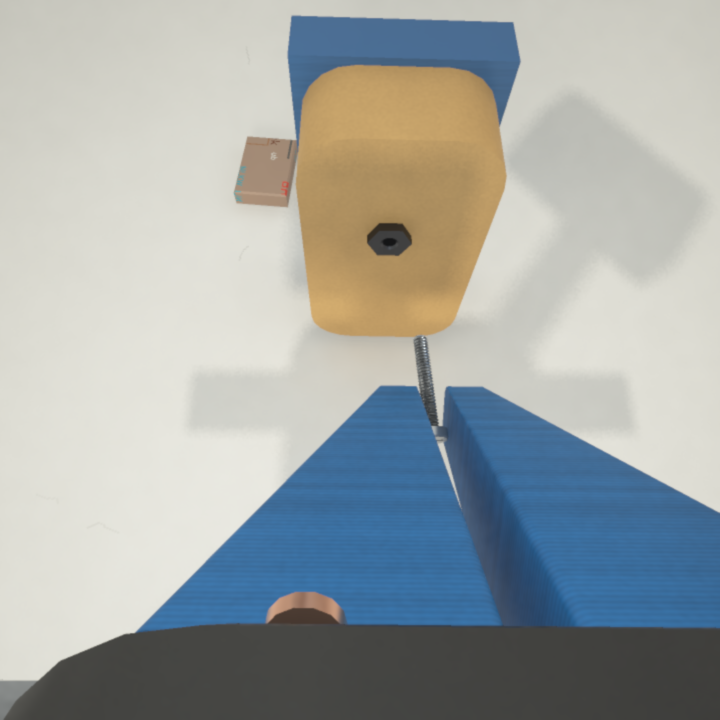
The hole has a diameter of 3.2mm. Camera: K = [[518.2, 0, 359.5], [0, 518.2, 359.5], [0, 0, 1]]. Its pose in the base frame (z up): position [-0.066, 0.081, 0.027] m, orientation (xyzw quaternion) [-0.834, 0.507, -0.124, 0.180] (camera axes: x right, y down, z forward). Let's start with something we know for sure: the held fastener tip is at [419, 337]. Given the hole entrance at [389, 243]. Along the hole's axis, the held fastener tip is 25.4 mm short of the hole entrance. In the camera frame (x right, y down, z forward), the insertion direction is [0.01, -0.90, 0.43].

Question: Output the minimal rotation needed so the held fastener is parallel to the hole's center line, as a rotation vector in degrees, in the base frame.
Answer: [0, 0, -4]
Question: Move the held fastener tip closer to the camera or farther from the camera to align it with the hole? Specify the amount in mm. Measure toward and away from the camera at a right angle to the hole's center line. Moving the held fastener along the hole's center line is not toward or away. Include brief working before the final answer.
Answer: Leading end at [419, 337], hole at [389, 243]
Gap along the axis ≈ 25.4 mm
Pushed straight in, it lands at [415, 237]
Its miss has a component of 4.7 px closer to the camera
Scale that way ≈ 2.79 px/mm
Offset = 4.7 / 2.79 = 1.7 mm
Answer: 1.7 mm farther
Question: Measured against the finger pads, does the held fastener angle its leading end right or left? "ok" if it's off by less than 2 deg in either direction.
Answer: Left
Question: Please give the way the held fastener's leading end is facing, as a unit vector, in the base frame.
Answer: [0.86, 0.51, 0.00]
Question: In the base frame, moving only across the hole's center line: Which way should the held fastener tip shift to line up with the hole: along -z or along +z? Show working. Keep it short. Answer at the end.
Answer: Move right ≈ -5.9 mm, along [0.44, -0.89, 0.12]
Move farther from the camera ≈ 1.7 mm, along [0.05, -0.11, -0.99]
z: -5.9 × 0.12 + 1.7 × -0.99 = -2.4 mm
Answer: -z
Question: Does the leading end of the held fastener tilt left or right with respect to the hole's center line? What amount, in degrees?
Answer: 4 deg left
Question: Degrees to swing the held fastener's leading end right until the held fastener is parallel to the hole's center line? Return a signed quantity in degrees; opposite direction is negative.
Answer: 4
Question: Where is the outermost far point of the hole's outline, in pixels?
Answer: [389, 248]
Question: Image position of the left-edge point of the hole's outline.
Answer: [382, 244]
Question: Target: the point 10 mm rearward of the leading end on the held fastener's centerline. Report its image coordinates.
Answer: [425, 383]
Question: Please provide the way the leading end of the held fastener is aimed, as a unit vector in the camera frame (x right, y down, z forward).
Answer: [-0.07, -0.90, 0.42]
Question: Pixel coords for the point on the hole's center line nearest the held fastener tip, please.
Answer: [391, 342]
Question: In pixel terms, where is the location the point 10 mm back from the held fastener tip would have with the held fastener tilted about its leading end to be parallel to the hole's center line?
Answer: [422, 383]
